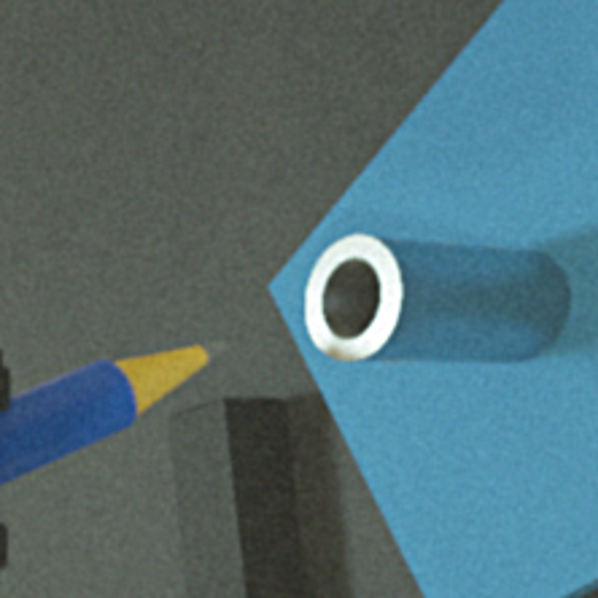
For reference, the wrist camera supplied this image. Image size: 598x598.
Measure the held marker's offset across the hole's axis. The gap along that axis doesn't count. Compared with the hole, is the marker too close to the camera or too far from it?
Too far
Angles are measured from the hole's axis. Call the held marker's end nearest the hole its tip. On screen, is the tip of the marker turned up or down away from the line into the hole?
up
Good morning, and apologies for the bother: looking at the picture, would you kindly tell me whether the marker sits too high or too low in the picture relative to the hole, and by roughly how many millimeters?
Too low, by 7.7 mm
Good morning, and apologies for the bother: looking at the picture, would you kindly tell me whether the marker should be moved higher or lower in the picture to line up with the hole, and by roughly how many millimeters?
Higher, by 7.7 mm
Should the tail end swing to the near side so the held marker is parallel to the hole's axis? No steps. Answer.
no
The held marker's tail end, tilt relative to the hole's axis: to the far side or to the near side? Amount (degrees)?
near side, 4°
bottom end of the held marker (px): (226, 344)
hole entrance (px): (350, 299)
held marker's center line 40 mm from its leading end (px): (35, 428)
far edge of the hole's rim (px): (320, 299)
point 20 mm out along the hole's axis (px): (240, 293)
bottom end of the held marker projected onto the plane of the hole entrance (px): (232, 344)
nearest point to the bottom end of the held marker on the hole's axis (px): (343, 298)
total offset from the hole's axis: 27.0 mm
